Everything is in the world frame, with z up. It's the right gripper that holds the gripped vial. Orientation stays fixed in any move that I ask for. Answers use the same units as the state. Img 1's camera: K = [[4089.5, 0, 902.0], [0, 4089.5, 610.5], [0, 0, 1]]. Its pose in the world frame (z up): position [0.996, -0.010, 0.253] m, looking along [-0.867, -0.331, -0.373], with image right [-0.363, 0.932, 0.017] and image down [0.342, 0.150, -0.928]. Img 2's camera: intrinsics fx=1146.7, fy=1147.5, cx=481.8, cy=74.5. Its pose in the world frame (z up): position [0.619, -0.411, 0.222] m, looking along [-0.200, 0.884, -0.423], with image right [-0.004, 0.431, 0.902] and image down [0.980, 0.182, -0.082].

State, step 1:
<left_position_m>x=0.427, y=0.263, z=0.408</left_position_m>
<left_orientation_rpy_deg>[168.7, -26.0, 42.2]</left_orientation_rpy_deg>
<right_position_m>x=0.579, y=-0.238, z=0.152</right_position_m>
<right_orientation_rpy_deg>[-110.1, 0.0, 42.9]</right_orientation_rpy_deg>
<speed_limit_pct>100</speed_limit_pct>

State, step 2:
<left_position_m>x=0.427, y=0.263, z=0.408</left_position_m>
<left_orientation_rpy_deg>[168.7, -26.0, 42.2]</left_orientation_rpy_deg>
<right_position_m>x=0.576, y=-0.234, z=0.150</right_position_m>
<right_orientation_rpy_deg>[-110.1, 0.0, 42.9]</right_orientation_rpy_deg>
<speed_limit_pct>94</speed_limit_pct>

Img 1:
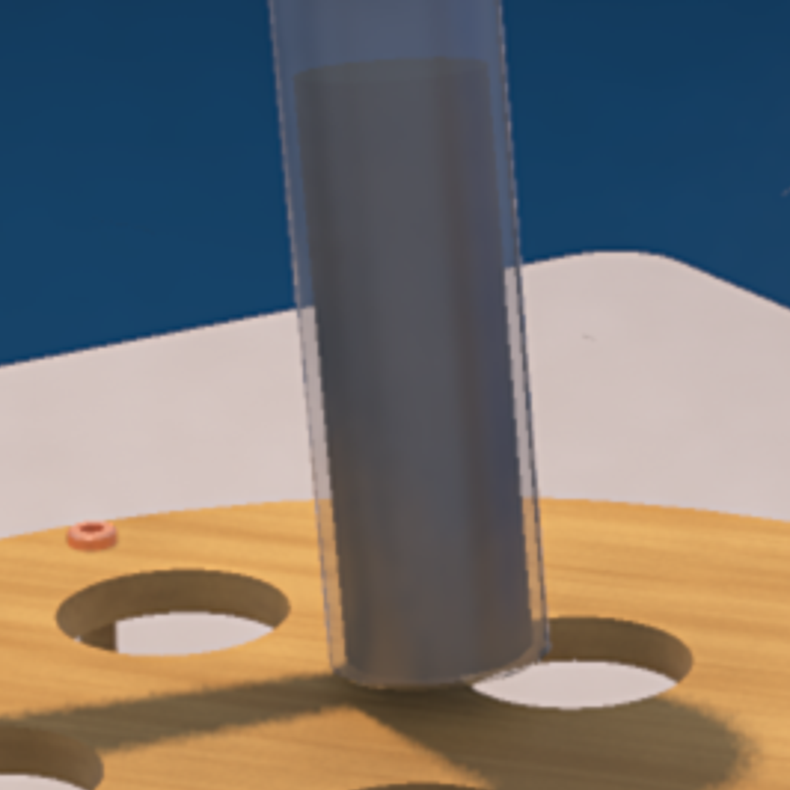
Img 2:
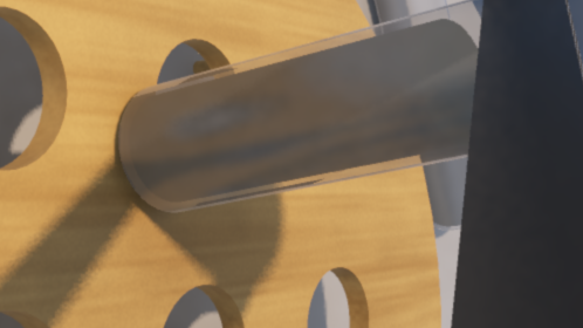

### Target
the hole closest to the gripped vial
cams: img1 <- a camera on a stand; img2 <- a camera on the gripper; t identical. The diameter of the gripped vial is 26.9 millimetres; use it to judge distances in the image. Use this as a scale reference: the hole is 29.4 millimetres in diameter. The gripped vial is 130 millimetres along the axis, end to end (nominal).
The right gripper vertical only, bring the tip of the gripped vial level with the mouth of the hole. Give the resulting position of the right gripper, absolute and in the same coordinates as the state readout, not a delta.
x=0.576, y=-0.234, z=0.148
